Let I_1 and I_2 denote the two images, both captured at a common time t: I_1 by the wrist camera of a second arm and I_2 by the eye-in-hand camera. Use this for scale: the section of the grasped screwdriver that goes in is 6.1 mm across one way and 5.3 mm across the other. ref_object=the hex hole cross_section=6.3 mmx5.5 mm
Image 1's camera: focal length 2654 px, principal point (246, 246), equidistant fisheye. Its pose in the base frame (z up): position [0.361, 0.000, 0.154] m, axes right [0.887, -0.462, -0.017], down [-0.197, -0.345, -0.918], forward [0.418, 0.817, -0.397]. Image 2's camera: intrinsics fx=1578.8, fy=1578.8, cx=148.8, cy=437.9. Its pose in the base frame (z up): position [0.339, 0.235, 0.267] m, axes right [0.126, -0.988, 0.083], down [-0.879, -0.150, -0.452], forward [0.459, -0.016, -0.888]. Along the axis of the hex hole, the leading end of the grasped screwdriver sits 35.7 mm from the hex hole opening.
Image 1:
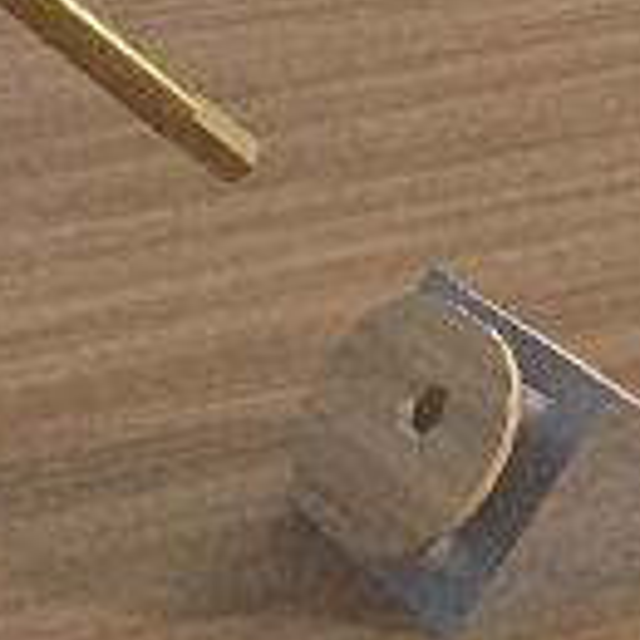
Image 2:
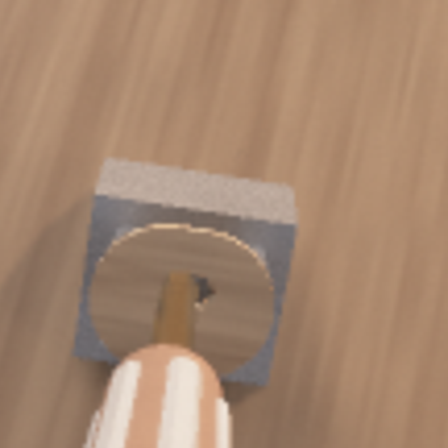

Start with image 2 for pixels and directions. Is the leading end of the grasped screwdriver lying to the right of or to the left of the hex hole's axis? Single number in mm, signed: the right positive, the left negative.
-2.7
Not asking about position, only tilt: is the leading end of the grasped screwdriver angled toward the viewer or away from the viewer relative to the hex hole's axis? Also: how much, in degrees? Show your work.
If it were straight, the grasped screwdriver would be seen about 18° from end-on
It's seen about 12° from end-on
Its back end leans 18 - 12 = 6° toward the viewer, so its leading end points away from the viewer
=> Away, 6 degrees
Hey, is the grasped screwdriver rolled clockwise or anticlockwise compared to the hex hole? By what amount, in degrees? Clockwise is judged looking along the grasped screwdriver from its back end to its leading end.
Unclear from this view: somewhere between 3 degrees anticlockwise and 32 degrees anticlockwise. I'd look again from closer, or from another side.
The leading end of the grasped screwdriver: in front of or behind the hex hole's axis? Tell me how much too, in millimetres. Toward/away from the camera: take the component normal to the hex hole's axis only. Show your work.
Image 2: leading end at (180, 286), hex hole at (195, 292)
Image 1: leading end at (241, 163), hex hole at (421, 407)
Let g be the gap along the axis, d the offset away from image 2's camera, and s the offset to the right in image 2
s ≈ -2.7 mm
In image 2 it looks -0.7 mm out along the axis: 0.32 g + 0.95 d + 0.01 s = -0.7
In image 1 it looks 29.0 mm out along the axis: 0.76 g - 0.64 s = 29.0
Solving: g = 35.9 mm, d = -12.8 mm
=> In front, 12.8 mm
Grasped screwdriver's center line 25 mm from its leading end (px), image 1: (78, 30)
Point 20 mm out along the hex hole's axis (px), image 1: (297, 336)
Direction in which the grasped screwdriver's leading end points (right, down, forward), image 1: [0.65, 0.51, 0.56]
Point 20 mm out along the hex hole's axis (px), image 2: (192, 328)
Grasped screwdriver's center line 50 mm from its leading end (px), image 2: (169, 366)
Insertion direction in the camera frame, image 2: [0.05, -0.40, 0.91]
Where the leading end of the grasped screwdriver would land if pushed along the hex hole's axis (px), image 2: (185, 224)
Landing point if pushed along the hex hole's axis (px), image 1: (464, 302)
